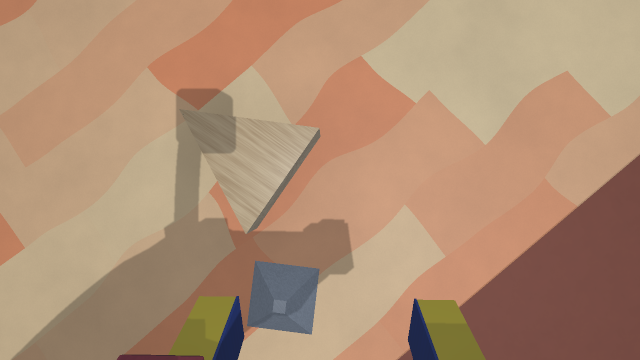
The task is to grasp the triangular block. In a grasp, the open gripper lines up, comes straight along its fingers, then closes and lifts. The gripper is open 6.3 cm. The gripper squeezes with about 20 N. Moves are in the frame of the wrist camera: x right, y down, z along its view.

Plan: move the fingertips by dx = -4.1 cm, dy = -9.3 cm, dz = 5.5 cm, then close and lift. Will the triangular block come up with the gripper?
No

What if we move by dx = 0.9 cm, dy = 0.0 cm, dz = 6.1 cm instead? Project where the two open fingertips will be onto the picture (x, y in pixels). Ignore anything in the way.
(285, 268) and (394, 270)

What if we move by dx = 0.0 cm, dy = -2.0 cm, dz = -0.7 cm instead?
(236, 268) and (416, 270)
